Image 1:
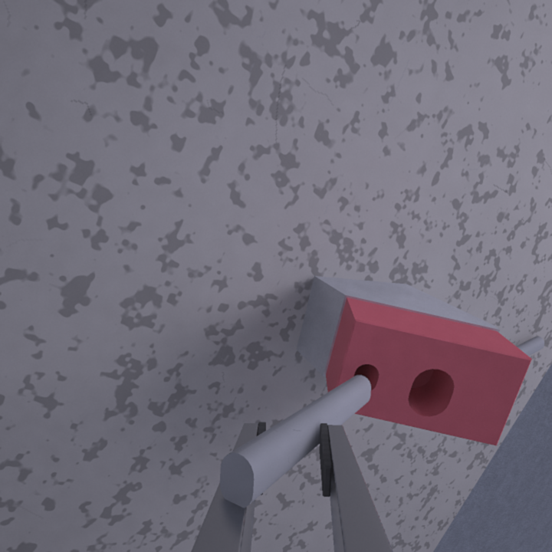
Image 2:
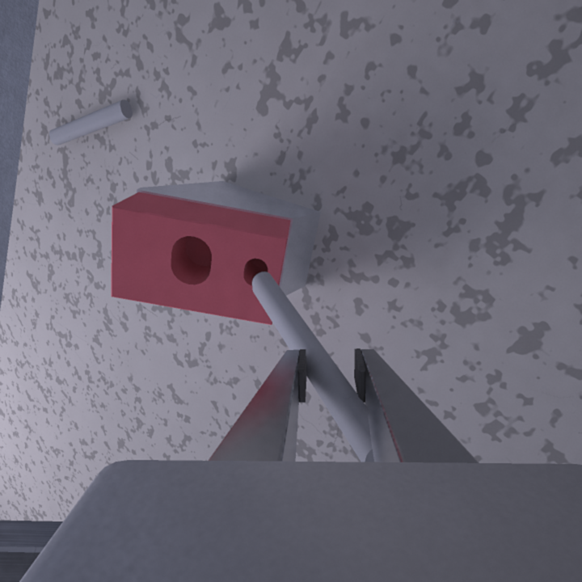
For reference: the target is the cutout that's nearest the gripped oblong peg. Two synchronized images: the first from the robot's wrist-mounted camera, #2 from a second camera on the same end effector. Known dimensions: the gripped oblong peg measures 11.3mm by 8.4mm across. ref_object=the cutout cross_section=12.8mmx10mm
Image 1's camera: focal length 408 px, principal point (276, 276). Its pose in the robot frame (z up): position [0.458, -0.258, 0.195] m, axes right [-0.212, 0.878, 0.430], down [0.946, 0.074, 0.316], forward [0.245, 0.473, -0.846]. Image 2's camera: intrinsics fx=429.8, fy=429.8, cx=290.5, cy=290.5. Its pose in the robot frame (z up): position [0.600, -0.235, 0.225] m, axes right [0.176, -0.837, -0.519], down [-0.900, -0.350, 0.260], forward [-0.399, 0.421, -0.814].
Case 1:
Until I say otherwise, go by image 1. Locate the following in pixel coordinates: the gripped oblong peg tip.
(360, 389)
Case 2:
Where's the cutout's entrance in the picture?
(365, 378)
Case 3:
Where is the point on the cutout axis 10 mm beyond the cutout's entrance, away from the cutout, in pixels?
(369, 390)
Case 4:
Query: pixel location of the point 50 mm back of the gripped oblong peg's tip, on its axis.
(304, 430)
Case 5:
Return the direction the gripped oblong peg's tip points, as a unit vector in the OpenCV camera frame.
[0.49, 0.02, 0.87]
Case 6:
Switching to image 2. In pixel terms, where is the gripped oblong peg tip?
(262, 283)
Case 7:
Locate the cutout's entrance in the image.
(255, 272)
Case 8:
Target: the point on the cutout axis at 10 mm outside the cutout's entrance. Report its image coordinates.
(252, 281)
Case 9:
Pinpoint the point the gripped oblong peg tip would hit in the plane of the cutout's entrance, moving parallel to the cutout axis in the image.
(264, 274)
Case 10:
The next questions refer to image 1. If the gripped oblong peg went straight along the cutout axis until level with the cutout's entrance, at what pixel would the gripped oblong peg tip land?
(356, 376)
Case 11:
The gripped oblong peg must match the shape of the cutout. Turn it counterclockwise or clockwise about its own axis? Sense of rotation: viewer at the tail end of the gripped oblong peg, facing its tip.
Clockwise
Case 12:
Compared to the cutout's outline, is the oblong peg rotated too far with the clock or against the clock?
against
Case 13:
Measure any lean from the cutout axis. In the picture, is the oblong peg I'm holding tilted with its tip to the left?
No
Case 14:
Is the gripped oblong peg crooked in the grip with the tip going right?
Yes
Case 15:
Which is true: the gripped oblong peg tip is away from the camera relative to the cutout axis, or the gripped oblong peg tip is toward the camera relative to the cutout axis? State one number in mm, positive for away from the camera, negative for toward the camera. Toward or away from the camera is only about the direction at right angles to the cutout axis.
-2
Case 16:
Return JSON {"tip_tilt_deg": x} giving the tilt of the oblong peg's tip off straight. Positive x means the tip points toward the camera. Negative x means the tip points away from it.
{"tip_tilt_deg": -22}
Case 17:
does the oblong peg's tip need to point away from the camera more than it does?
no
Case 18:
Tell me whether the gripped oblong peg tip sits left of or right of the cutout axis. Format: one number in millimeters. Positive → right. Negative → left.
-3
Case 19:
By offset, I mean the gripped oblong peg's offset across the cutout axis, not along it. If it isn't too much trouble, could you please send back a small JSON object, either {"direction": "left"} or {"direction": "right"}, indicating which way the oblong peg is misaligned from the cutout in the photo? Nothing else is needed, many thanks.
{"direction": "left"}
